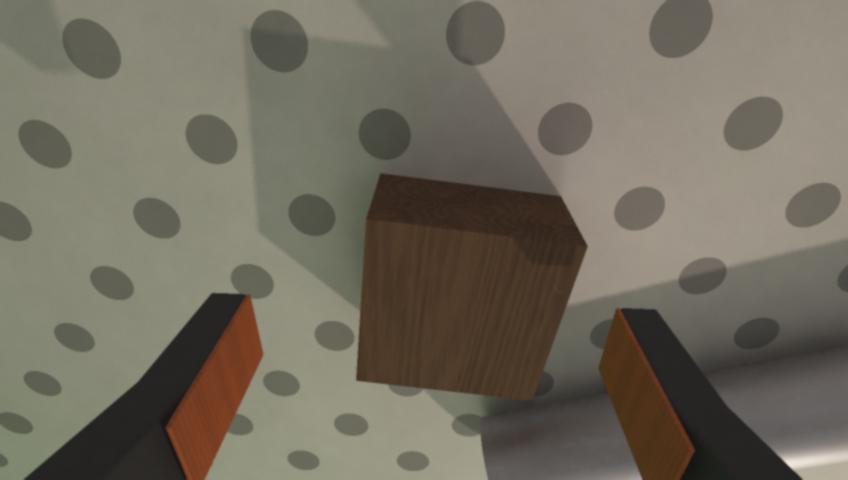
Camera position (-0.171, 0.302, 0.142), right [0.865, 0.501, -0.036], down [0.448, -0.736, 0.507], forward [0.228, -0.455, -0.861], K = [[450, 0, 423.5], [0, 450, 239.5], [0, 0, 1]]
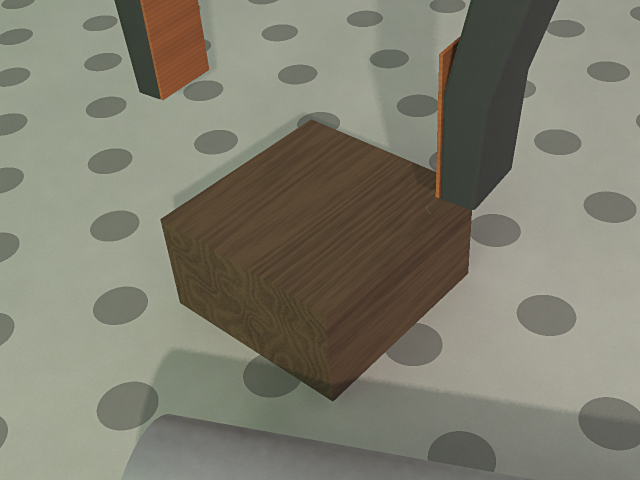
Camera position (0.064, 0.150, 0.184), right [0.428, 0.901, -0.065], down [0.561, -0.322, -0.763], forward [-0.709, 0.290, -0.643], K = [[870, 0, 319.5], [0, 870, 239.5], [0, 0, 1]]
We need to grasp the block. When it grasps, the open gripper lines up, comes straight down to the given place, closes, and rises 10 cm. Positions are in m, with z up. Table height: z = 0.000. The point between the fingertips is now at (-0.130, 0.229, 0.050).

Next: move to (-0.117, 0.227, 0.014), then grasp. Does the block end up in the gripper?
Yes

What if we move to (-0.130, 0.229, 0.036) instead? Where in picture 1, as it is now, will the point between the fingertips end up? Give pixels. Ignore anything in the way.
(431, 299)

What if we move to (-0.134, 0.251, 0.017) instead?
(458, 210)

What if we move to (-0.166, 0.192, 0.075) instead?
(224, 442)
